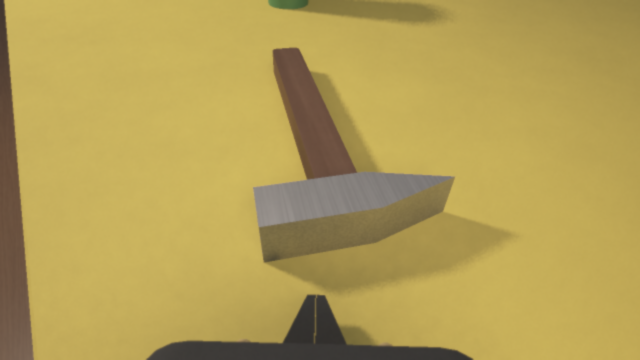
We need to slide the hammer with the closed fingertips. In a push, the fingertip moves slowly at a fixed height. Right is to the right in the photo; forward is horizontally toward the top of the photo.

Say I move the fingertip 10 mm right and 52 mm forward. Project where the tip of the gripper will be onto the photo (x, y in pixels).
(337, 206)

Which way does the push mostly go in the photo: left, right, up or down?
up

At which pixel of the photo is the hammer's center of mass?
(334, 198)

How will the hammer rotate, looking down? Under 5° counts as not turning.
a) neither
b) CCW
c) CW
a
